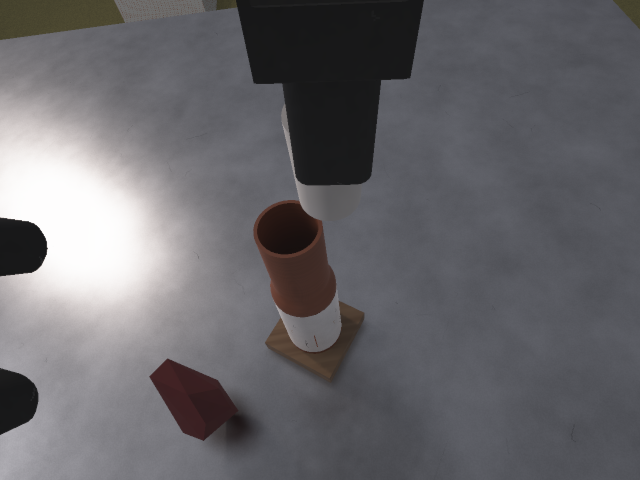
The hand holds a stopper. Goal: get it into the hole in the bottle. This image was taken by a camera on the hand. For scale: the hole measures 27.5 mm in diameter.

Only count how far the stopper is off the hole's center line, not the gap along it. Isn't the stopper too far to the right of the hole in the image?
Yes
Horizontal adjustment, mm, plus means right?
-20.2 mm
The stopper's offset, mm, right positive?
20.2 mm
